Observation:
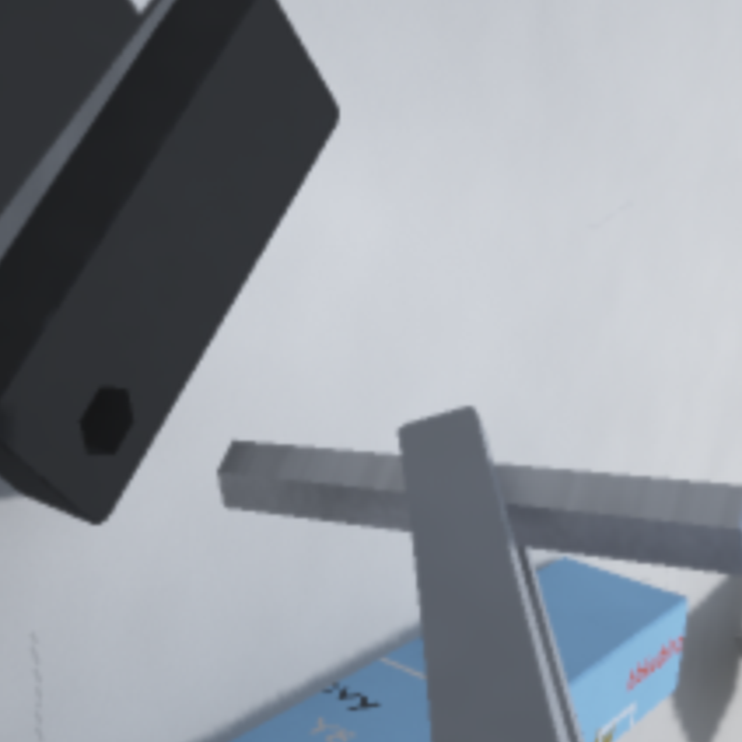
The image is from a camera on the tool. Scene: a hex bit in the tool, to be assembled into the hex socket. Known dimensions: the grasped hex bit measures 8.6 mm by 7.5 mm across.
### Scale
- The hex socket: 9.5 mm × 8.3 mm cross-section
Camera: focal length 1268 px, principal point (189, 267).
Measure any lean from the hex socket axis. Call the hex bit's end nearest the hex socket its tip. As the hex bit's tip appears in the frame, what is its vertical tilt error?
Tip tilted down
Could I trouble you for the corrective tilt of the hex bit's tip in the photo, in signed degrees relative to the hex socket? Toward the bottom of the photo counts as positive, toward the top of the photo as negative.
-10°
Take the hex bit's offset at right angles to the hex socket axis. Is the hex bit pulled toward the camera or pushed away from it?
pushed
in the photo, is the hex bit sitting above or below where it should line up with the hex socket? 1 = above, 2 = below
2
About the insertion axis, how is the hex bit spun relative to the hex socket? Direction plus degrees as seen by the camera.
CW 7°
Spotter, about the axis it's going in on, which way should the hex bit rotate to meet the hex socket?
Counterclockwise
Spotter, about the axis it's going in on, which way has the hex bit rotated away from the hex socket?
Clockwise
